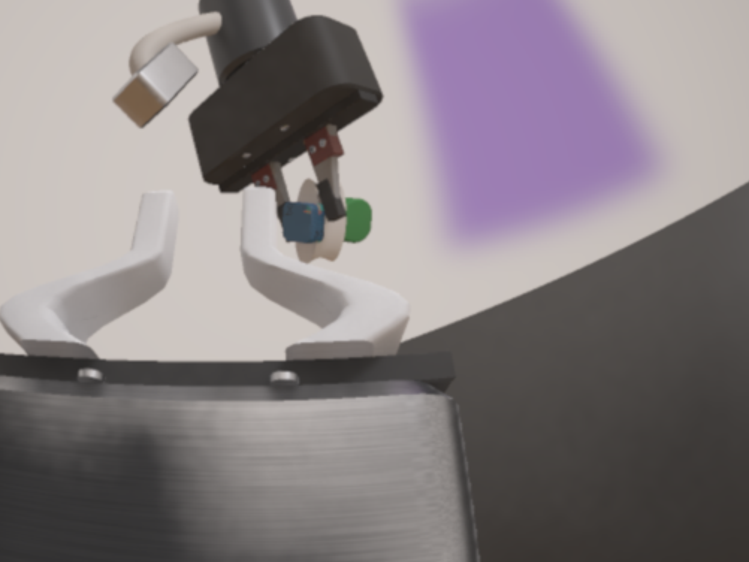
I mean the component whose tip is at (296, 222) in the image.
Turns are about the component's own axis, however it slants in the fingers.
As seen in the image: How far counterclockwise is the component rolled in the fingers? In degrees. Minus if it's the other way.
-27

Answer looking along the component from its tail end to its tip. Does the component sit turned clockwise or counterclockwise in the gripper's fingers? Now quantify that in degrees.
Counterclockwise, 27°

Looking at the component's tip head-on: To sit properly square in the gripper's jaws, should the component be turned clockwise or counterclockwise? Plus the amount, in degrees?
Counterclockwise, 27°
